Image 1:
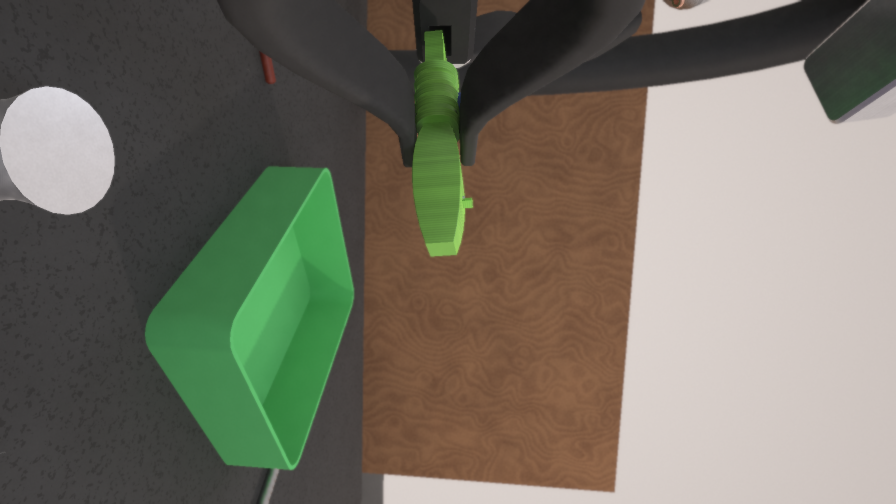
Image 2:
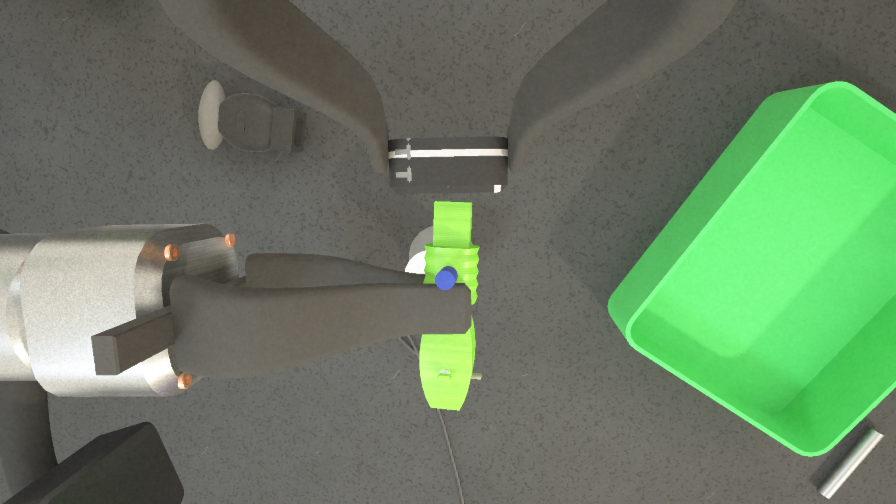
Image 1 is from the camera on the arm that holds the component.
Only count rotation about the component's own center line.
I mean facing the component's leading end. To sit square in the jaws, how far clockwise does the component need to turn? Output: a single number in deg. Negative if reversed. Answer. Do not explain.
-6
